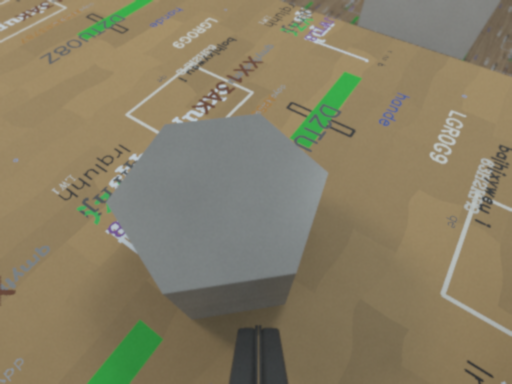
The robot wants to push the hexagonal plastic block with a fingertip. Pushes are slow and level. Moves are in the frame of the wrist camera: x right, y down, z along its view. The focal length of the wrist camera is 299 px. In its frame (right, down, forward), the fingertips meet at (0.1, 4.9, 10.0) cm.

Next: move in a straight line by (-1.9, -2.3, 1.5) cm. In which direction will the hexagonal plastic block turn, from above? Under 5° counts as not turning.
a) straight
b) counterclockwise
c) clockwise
c

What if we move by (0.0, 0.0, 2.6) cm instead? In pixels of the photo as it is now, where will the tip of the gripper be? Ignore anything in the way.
(257, 309)

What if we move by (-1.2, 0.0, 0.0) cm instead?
(223, 339)
